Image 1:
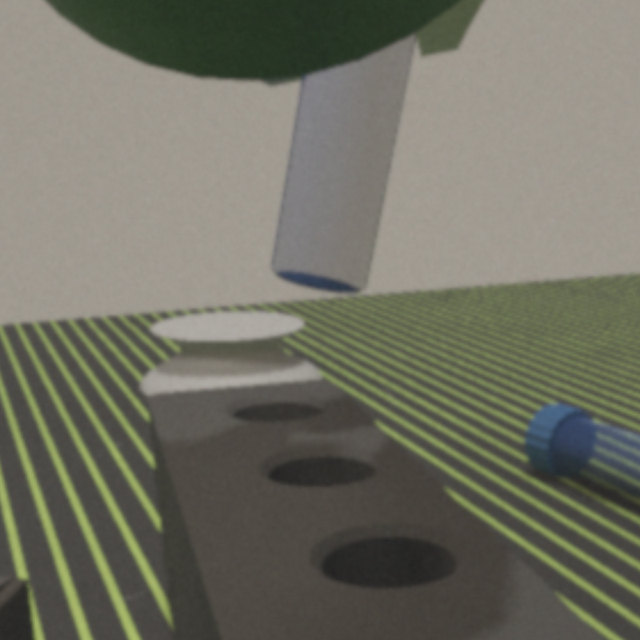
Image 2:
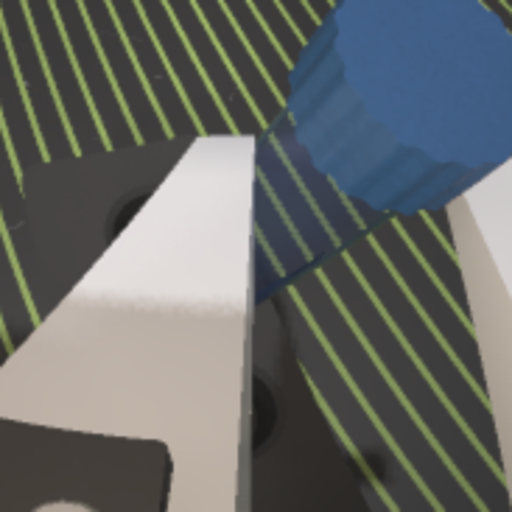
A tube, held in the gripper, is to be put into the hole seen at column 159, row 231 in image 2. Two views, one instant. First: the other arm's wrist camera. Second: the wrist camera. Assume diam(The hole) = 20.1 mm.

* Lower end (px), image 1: (318, 282)
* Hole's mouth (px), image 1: (277, 407)
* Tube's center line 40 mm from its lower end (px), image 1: (356, 70)
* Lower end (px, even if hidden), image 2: (229, 257)
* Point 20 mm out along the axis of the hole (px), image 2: (161, 197)
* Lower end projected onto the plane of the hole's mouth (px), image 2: (214, 297)
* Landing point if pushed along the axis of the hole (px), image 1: (323, 426)
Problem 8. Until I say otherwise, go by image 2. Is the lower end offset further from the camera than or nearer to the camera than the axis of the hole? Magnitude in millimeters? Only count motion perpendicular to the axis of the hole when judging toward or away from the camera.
Nearer, 13 mm
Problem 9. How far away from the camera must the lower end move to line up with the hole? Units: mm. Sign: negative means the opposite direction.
13
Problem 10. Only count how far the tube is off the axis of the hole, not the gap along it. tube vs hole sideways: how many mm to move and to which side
14 mm, left
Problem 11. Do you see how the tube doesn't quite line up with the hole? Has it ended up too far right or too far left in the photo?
It's ended up too far right.
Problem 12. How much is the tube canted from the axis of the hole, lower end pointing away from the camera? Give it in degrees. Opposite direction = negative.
-2
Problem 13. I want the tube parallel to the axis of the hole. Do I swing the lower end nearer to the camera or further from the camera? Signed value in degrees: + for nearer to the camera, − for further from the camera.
-2
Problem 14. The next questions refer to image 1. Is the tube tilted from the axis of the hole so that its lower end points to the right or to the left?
Left
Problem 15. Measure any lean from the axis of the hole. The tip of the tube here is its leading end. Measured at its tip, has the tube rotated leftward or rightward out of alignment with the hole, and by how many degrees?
Leftward, 13°
